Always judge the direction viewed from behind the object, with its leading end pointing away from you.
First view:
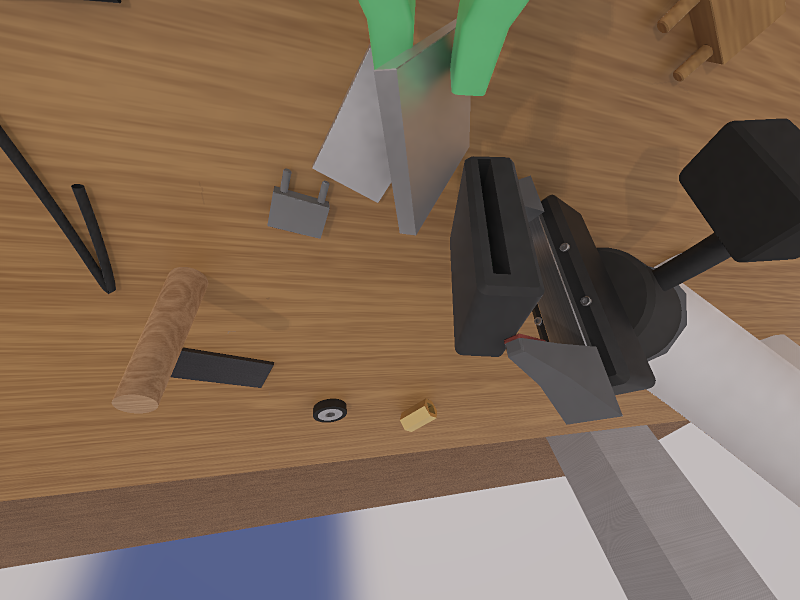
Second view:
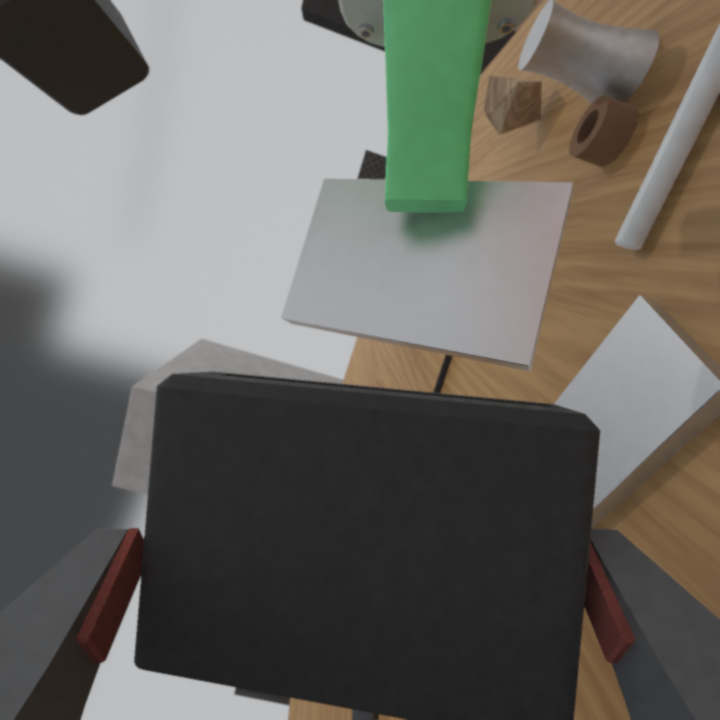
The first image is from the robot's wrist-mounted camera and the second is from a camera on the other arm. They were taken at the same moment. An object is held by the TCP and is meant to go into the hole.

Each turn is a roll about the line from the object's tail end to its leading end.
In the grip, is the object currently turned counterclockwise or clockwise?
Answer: Clockwise
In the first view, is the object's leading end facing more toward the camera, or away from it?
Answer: Away
